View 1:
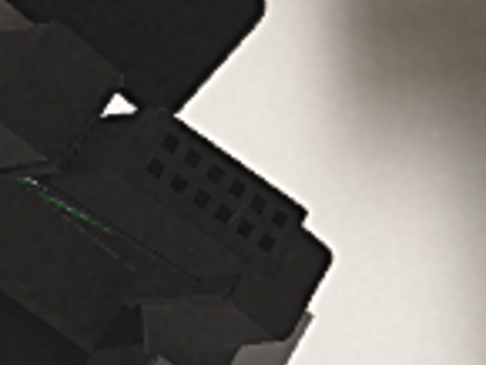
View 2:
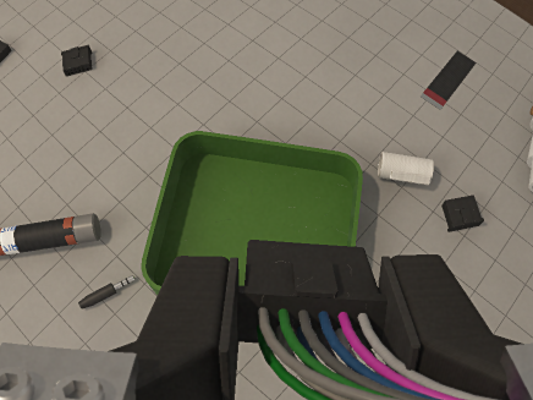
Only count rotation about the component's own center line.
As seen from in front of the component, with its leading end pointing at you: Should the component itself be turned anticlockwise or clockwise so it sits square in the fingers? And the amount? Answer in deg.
Clockwise, 5°
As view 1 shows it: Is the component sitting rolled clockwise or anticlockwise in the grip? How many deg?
Anticlockwise, 5°
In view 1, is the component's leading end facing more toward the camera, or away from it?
Toward
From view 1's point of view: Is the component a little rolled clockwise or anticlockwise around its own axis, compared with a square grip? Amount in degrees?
Anticlockwise, 5°
